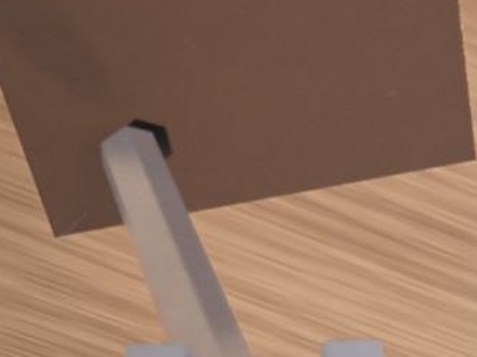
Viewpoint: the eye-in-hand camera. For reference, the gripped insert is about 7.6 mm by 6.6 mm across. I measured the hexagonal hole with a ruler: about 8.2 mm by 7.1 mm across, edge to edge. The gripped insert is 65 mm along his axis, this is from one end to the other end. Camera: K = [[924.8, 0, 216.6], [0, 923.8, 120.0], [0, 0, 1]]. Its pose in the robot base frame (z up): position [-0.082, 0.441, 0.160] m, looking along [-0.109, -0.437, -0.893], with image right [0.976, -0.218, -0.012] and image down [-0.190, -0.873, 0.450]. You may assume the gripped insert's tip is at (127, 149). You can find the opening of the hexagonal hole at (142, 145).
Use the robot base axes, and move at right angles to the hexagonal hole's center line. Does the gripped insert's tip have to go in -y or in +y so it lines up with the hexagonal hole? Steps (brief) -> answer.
Move right ≈ 1.9 mm, along [0.91, -0.41, 0.00]
Move away from the camera ≈ 2.3 mm, along [-0.41, -0.91, 0.00]
y: 1.9 × -0.41 + 2.3 × -0.91 = -2.9 mm
Final answer: -y
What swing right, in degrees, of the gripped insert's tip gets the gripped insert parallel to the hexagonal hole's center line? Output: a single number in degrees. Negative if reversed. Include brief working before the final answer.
Tip at (127, 149)
30 mm back along its center line: (199, 326)
If it were straight, that would be at (97, 295)
The difference has a component of 107.6 px right
At about 9.97 px/mm, that's 107.6 / 9.97 = 10.8 mm
Its rear end leans asin(10.8 / 30) = 21° that way, so its tip points left
Final answer: 21
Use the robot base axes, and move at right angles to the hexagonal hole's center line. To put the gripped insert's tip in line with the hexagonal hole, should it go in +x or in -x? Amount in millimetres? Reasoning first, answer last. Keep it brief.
Move right ≈ 1.9 mm, along [0.91, -0.41, 0.00]
Move away from the camera ≈ 2.3 mm, along [-0.41, -0.91, 0.00]
x: 1.9 × 0.91 + 2.3 × -0.41 = 0.8 mm
Final answer: +x, 0.8 mm
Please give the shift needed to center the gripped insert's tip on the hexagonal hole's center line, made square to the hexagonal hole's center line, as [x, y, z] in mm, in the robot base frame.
[0.7, -2.9, 0.0]
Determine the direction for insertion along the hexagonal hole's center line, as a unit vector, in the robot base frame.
[0.00, 0.00, -1.00]
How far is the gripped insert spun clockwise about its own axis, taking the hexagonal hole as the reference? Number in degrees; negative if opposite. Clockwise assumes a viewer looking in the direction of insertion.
11
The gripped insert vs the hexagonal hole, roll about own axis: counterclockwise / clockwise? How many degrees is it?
clockwise, 11°
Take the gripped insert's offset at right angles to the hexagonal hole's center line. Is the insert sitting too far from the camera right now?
No
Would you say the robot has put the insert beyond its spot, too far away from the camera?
No
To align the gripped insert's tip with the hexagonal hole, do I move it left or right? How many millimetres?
right, 1.9 mm
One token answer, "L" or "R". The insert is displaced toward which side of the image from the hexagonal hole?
L
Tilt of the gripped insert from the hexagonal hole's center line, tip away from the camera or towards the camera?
towards
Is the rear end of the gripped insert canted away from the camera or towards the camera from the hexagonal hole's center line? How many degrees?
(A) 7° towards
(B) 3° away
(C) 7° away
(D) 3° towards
C
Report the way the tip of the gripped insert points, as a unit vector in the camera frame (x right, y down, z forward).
[-0.32, -0.58, 0.75]
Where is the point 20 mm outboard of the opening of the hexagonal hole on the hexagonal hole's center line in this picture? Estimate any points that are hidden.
(128, 228)
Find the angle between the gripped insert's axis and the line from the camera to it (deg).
41°
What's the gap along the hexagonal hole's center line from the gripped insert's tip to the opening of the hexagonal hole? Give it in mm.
5.9 mm
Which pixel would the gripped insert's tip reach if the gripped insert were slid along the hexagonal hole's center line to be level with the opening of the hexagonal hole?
(131, 128)
